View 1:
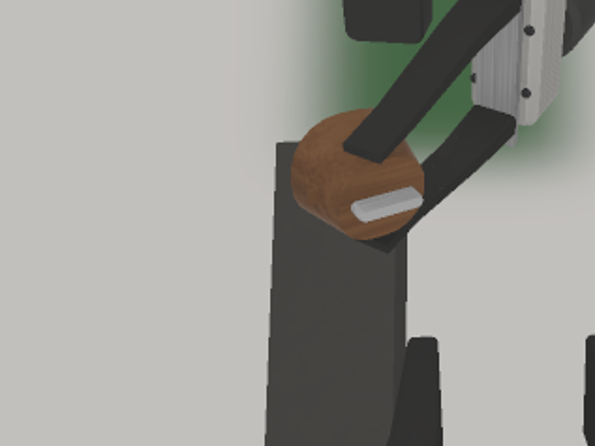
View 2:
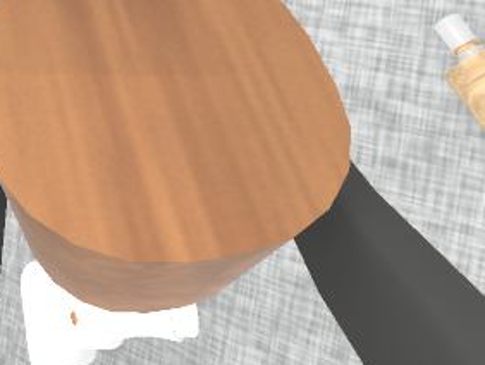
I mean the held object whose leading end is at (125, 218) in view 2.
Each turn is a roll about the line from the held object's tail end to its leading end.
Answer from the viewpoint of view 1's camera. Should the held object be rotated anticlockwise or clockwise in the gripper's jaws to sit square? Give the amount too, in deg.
anticlockwise, 10°
